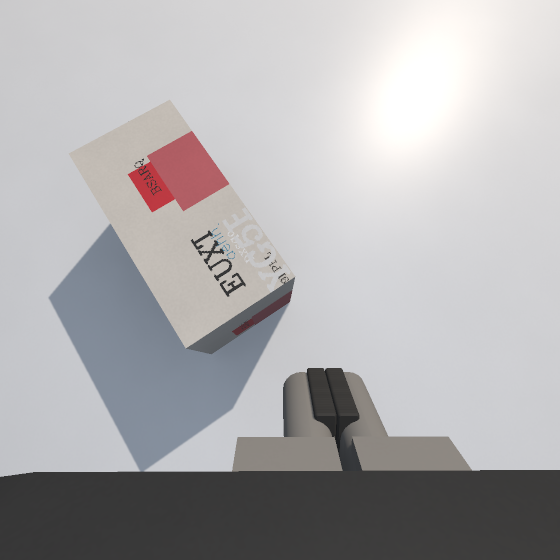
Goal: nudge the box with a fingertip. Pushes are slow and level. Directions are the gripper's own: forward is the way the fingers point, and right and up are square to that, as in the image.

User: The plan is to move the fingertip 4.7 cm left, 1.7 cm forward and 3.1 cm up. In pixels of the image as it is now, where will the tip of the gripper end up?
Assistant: (184, 290)

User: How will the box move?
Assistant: It slides, and turns clockwise by about 25° (seen from above).
